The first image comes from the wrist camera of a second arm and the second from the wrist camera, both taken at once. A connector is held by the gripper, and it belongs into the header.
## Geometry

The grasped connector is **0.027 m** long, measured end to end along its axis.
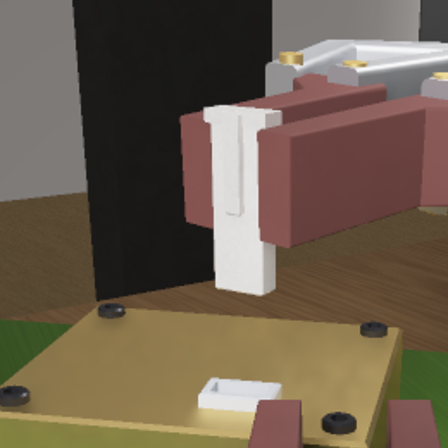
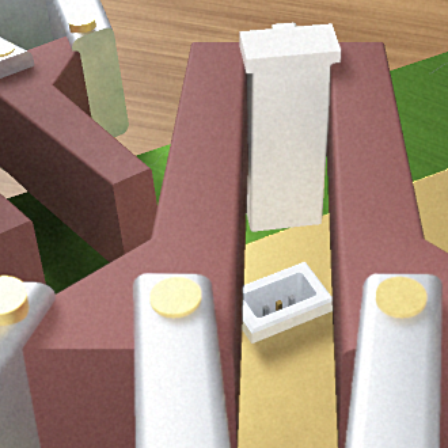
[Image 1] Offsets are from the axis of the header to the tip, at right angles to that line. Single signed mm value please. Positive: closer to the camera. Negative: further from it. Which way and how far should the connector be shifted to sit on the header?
1
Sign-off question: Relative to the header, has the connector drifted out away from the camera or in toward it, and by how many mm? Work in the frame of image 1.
Out away from the camera, 1 mm
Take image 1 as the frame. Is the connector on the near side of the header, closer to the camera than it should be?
No
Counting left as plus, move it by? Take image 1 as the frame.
1 mm
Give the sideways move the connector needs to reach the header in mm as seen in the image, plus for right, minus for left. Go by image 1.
-1 mm
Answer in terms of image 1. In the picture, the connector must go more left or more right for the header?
More left
